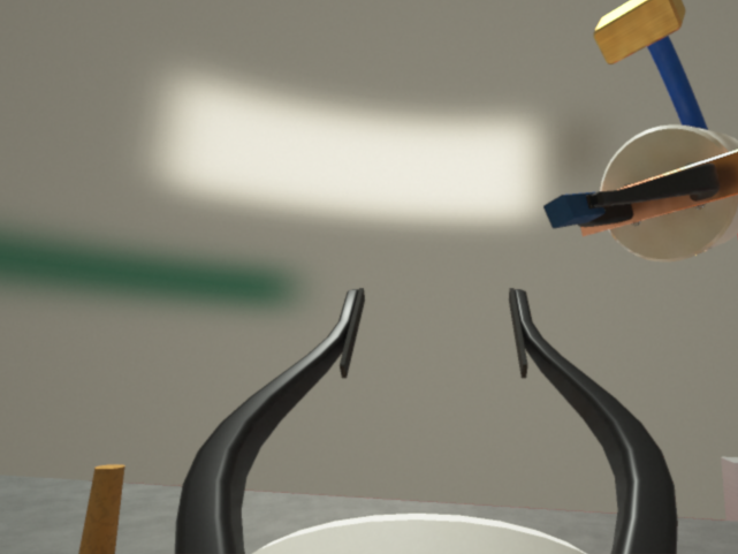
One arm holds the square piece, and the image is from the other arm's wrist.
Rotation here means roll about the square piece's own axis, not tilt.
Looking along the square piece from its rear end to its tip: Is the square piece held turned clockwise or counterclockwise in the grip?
clockwise
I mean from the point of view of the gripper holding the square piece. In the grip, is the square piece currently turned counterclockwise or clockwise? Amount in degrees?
clockwise, 11 degrees
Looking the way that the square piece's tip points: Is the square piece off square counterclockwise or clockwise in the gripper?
clockwise
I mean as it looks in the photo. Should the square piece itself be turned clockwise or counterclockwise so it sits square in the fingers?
clockwise
